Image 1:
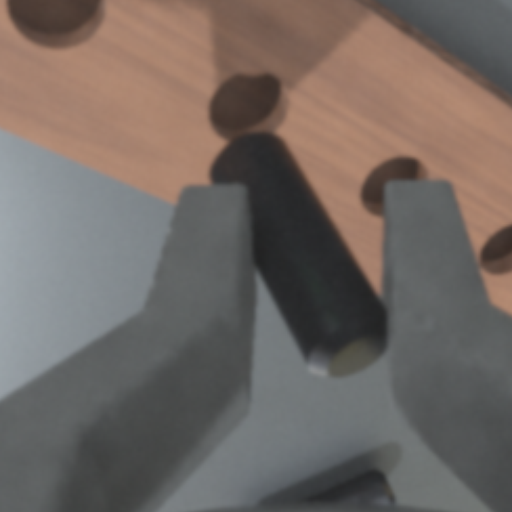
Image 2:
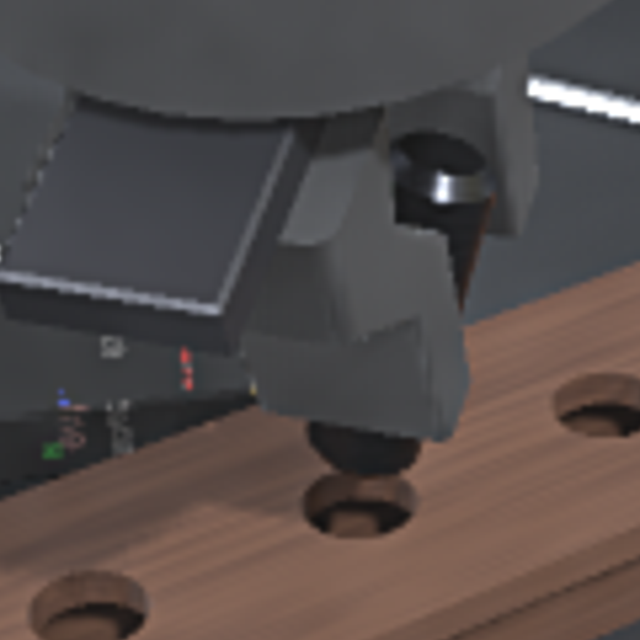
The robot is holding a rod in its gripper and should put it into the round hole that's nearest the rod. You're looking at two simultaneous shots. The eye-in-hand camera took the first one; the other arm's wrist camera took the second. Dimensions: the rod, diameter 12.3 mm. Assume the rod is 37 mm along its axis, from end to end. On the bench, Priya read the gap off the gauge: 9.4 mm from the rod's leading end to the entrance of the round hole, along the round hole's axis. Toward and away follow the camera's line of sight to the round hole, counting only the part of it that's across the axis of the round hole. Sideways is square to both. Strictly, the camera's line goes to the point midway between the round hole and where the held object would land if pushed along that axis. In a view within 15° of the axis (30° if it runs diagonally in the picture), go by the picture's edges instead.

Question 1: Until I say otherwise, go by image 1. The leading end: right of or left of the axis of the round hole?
left
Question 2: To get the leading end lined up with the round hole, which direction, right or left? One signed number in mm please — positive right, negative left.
3.8
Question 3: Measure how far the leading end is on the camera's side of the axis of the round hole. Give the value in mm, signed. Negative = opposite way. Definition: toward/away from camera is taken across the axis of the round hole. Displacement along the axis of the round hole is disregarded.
-0.3
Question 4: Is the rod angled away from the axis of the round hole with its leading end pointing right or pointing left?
left
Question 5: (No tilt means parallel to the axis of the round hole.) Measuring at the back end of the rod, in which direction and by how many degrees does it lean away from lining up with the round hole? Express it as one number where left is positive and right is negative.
-2°
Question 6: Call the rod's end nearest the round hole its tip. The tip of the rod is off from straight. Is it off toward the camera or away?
toward
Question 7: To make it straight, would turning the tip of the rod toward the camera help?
No
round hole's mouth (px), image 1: (249, 108)
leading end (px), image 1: (243, 154)
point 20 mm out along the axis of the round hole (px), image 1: (288, 181)
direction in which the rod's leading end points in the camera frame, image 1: [-0.43, -0.75, 0.50]
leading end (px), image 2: (358, 454)
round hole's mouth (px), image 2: (359, 502)
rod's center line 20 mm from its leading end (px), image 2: (402, 295)
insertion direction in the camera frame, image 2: [0.02, 0.79, 0.61]
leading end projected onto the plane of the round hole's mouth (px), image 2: (362, 524)
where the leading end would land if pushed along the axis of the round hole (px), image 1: (227, 121)
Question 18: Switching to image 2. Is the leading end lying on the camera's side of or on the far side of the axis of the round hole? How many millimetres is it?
3.8 mm to the camera's side
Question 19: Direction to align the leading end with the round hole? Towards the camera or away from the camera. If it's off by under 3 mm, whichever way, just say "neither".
away
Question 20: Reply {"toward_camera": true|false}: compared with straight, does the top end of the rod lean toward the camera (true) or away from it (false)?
{"toward_camera": false}
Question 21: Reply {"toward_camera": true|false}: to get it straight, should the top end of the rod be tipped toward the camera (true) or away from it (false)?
{"toward_camera": true}
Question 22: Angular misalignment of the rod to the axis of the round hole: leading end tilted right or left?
left
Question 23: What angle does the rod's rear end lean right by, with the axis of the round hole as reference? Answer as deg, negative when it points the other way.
16
